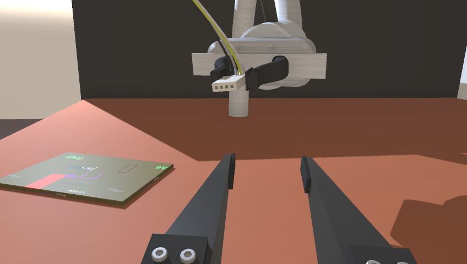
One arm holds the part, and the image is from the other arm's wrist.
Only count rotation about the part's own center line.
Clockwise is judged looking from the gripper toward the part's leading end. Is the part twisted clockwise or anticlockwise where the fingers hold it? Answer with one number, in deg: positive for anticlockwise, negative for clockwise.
-6
